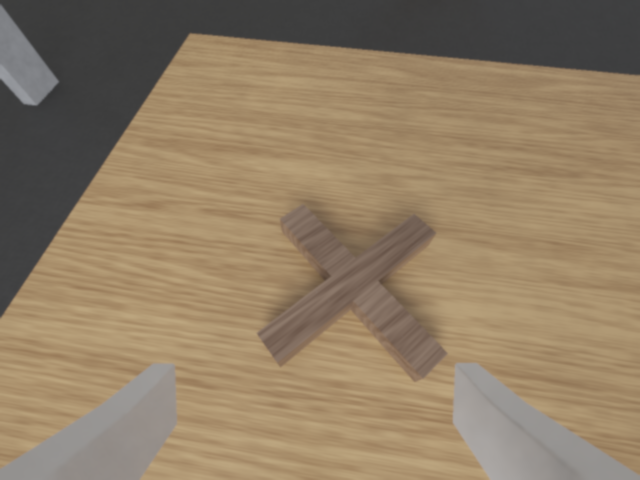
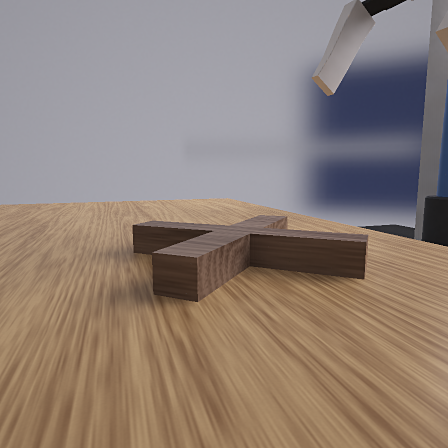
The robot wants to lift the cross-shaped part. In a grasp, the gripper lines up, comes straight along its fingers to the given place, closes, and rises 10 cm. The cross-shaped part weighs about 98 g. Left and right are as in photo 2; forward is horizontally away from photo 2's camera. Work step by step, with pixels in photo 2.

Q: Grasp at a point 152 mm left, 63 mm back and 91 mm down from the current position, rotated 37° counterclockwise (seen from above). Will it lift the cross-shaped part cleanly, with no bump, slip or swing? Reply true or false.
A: Open fingertips: [68, 211] and [205, 220]
Their height above the table: 38 mm
Way in: clear.
Between the pads: nothing. They close 12 mm short of it.
Answer: false
